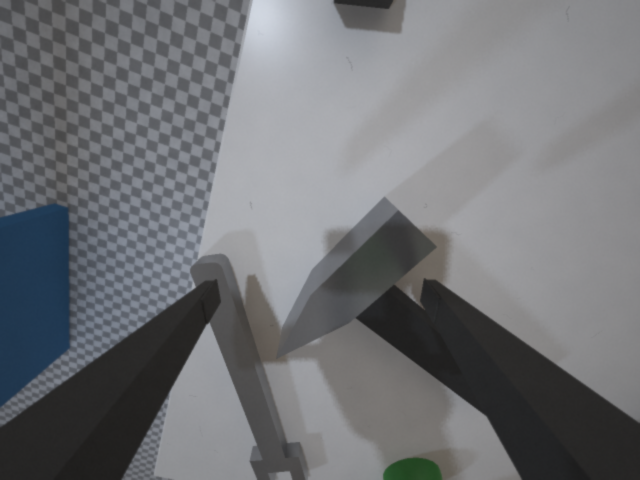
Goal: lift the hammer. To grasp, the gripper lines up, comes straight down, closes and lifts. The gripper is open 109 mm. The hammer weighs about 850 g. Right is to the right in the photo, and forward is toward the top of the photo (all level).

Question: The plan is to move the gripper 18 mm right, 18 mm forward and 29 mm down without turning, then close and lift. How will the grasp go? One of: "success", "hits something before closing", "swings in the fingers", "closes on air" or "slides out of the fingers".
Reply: swings in the fingers
